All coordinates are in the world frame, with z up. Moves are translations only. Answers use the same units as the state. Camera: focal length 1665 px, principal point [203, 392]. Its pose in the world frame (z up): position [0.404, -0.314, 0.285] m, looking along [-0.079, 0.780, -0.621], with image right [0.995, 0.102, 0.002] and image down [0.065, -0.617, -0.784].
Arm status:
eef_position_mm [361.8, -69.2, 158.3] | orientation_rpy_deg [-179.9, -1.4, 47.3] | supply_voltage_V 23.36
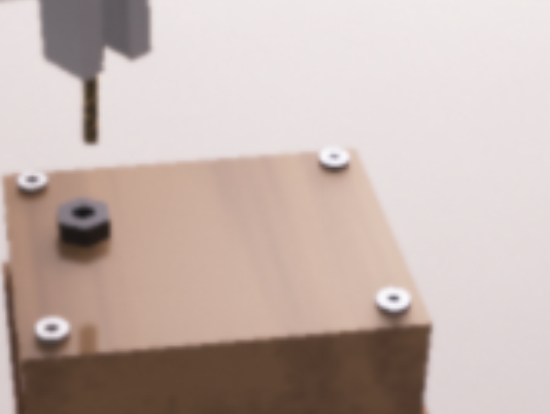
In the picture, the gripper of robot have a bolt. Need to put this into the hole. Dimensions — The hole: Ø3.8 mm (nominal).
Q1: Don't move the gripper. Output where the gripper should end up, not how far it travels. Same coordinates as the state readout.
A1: [361.8, -69.2, 158.3]

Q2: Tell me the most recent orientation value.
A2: [-179.9, -1.4, 47.3]

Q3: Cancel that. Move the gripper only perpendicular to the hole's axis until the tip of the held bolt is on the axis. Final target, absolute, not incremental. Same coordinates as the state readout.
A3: [359.4, -66.8, 158.3]
